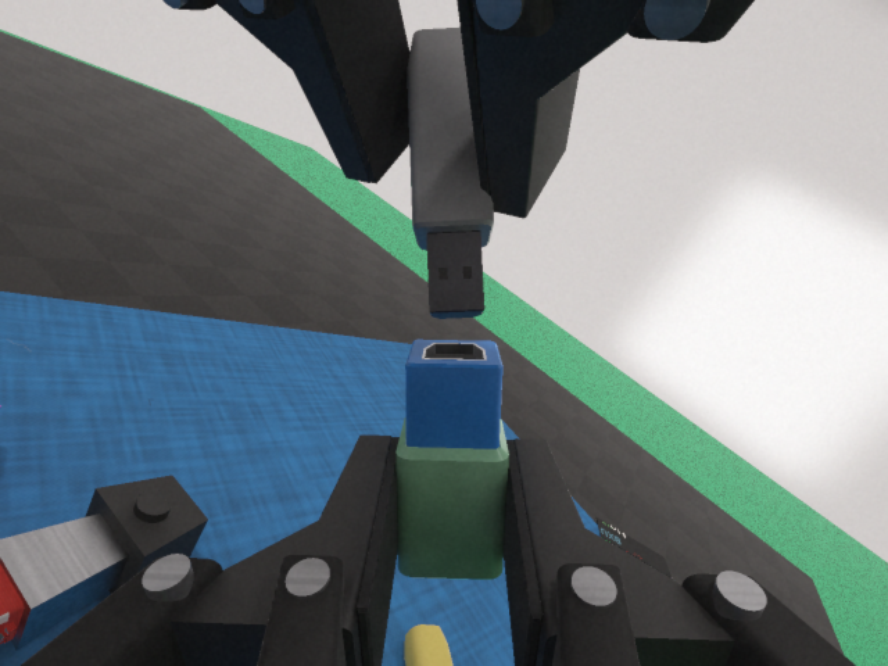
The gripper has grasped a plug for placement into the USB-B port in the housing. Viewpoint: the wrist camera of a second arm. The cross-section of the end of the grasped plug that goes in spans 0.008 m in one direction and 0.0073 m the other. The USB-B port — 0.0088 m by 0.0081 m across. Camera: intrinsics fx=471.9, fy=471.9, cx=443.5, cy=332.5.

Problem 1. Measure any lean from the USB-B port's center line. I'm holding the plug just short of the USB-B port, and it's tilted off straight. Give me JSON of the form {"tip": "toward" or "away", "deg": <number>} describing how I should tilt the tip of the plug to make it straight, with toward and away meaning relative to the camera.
{"tip": "away", "deg": 21}
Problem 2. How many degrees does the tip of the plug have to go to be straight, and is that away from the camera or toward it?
21°, away from the camera
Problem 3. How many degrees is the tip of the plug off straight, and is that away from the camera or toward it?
21°, toward the camera
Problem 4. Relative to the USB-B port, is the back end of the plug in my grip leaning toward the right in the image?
No
